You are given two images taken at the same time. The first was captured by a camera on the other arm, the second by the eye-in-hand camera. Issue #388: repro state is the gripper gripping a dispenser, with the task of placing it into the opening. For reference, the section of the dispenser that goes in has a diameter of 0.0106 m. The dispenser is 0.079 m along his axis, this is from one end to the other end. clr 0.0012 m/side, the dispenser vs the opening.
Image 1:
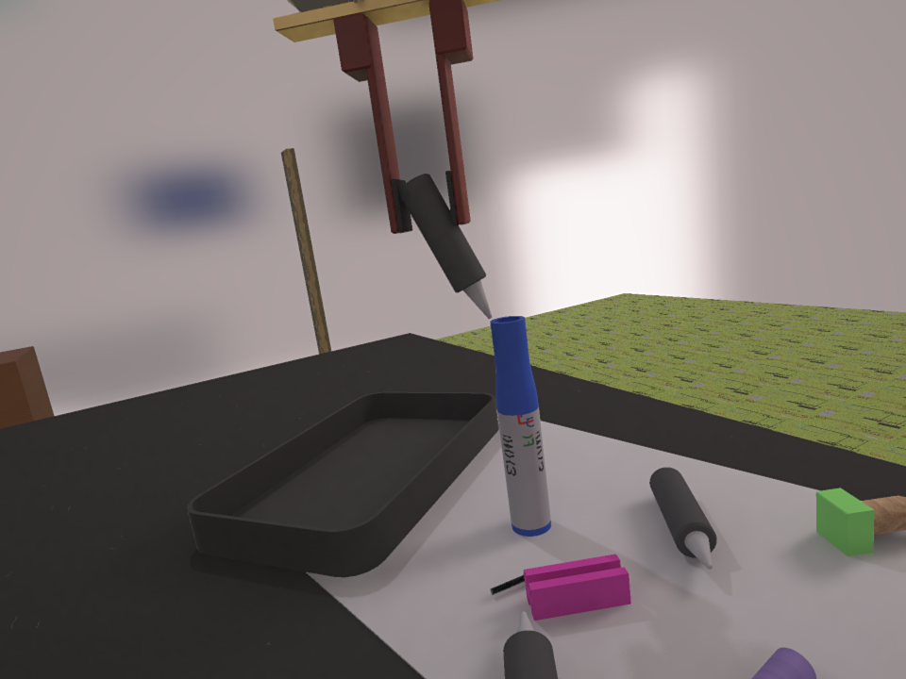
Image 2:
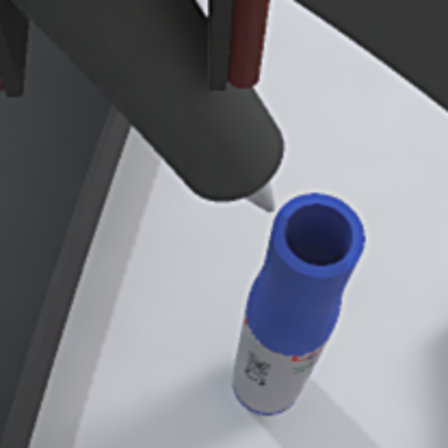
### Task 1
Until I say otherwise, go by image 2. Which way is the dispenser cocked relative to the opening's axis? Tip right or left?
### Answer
Right
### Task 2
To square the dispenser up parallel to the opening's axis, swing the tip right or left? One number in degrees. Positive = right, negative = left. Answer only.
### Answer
-23.0
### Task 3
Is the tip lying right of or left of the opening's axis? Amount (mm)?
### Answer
Left, 10.0 mm
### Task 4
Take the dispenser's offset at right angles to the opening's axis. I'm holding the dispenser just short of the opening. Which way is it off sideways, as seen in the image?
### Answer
Left.
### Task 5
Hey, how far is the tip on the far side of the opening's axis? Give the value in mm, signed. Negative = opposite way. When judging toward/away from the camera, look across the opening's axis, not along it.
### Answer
2.4
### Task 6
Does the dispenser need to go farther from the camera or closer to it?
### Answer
Closer to the camera, by 2.4 mm.
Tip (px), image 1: (490, 318)
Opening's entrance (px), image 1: (507, 319)
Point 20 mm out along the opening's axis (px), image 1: (502, 280)
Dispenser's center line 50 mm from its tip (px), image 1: (442, 233)
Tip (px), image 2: (270, 207)
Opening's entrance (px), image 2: (318, 234)
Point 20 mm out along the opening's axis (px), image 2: (335, 188)
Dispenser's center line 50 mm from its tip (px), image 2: (157, 59)
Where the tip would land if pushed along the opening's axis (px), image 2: (270, 209)
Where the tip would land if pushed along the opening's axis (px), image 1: (490, 319)
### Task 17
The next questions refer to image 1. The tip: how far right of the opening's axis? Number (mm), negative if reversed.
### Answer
-8.4
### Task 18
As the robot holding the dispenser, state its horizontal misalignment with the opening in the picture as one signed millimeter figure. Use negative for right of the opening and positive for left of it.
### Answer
+8.4 mm
